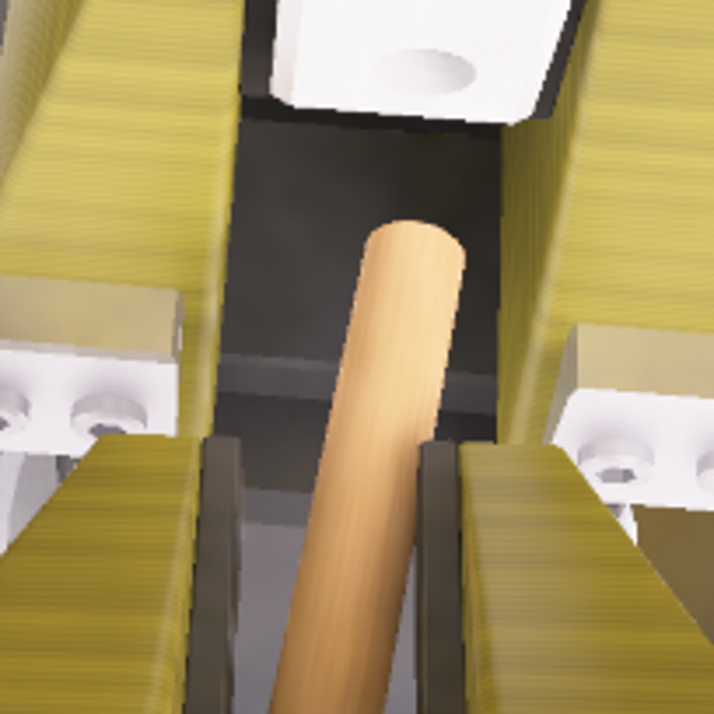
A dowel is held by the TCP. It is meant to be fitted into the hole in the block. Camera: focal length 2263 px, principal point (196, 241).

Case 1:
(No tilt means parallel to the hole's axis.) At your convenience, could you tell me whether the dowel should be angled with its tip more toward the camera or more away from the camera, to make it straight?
Toward
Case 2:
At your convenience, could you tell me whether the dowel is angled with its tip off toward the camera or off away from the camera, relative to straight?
Away
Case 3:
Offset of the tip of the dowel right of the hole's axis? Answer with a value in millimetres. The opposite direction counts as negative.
0
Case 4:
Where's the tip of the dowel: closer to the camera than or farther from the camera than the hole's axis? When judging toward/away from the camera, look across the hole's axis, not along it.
farther
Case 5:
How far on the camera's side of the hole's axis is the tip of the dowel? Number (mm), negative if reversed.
-1
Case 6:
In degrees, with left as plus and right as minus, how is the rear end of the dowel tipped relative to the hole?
+6°
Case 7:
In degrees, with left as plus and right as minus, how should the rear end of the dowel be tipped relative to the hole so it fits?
-6°
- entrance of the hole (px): (424, 72)
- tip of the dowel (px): (416, 247)
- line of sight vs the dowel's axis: 54 degrees
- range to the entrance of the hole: 13.5 cm
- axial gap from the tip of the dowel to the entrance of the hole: 11 mm
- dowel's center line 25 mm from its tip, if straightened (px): (393, 676)
